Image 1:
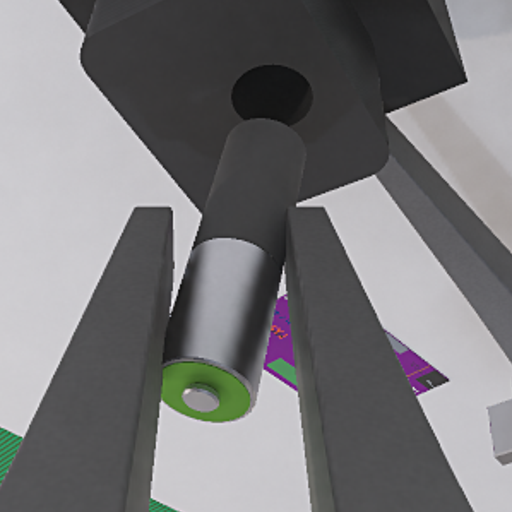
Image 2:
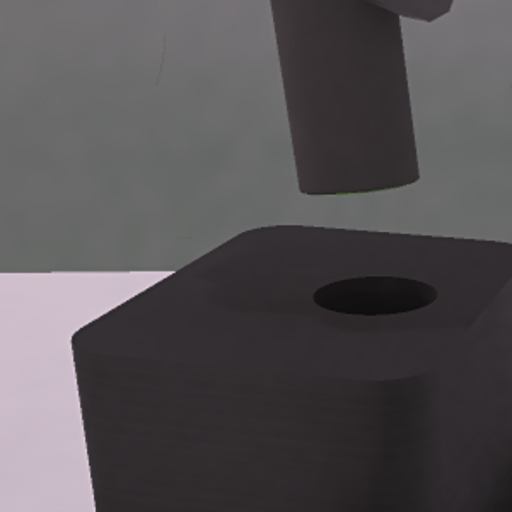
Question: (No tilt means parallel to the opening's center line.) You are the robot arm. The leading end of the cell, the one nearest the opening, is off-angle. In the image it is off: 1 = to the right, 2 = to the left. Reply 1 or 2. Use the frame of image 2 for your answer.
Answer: 1
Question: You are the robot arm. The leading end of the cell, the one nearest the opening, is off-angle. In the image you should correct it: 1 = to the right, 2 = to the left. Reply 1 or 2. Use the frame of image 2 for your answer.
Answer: 2
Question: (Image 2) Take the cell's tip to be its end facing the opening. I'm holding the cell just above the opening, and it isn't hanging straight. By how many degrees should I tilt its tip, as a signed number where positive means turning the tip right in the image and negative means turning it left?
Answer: -5.4°
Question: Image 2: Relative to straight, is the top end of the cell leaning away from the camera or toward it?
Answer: It leans 7.1 degrees away from the camera.
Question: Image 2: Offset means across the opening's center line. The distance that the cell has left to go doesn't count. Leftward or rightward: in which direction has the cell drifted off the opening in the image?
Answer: Leftward
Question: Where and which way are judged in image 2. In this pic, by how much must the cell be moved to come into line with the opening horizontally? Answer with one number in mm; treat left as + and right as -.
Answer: -1.3 mm
